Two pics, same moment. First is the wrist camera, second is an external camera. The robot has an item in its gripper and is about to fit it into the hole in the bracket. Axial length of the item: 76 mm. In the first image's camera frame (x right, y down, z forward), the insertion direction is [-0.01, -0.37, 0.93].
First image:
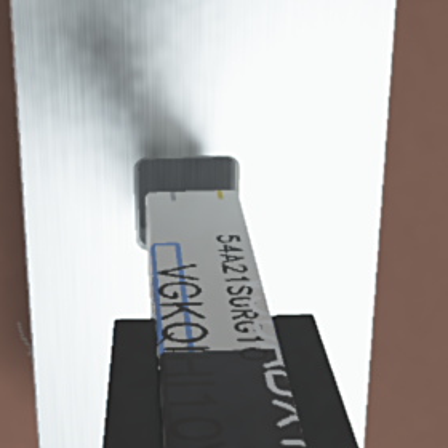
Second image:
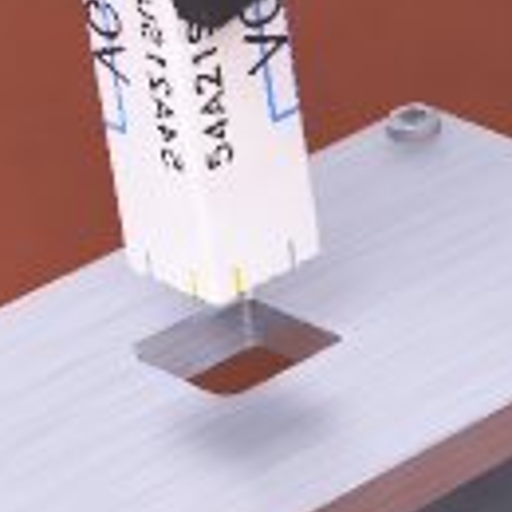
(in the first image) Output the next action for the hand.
It's lined up and straight, so guide it straight in.
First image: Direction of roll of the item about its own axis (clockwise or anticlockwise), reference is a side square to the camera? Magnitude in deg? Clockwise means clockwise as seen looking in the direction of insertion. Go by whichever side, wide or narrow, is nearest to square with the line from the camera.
clockwise, 8 degrees
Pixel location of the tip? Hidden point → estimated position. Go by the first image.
[192, 230]
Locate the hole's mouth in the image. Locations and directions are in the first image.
[187, 203]
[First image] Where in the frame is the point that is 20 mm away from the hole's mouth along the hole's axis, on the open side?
[196, 262]
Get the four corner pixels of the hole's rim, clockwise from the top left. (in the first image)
[137, 161], [236, 158], [234, 245], [139, 247]
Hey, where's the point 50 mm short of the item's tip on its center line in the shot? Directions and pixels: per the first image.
[223, 428]
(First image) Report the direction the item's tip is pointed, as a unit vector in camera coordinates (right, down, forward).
[-0.01, -0.37, 0.93]
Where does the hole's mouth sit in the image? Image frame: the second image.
[238, 342]
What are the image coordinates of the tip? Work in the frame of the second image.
[226, 265]
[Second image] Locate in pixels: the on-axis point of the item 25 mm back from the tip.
[192, 52]
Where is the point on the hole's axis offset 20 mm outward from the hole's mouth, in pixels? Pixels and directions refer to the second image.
[211, 175]
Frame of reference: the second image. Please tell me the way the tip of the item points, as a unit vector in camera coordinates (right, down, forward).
[0.07, 0.86, 0.50]
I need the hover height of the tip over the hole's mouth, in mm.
9.3 mm
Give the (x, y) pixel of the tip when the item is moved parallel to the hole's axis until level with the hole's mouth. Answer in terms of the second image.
[238, 342]
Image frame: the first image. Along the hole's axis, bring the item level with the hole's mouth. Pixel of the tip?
[188, 204]
